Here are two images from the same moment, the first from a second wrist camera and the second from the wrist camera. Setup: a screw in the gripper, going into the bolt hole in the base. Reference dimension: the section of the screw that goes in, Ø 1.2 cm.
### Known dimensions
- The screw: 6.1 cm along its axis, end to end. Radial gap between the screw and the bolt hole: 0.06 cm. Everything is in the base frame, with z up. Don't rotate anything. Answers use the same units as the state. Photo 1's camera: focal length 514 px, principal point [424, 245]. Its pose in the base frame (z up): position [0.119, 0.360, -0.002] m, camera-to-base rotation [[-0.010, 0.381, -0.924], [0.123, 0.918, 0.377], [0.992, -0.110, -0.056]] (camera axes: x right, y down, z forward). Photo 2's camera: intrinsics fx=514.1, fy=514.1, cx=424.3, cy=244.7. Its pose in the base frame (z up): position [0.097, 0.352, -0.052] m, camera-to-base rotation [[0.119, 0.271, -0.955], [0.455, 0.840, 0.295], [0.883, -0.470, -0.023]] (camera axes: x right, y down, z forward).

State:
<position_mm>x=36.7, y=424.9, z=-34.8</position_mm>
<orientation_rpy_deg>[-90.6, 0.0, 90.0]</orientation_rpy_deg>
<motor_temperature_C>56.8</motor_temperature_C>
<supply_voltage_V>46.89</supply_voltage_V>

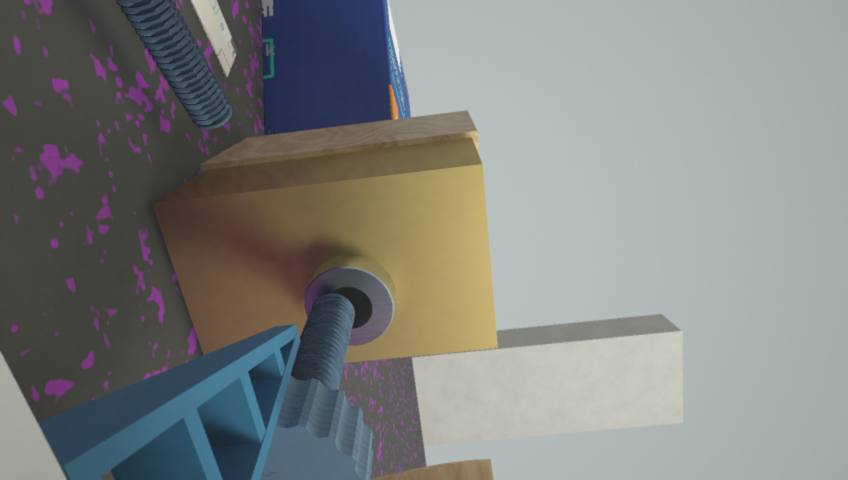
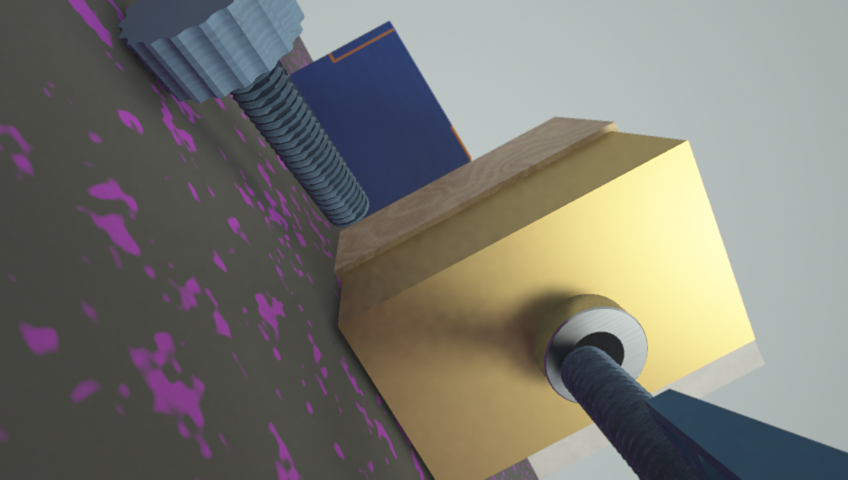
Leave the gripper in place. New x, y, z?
x=36.7, y=424.9, z=-34.8
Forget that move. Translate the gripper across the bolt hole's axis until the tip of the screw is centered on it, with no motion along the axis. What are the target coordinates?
x=36.7, y=424.9, z=-30.8
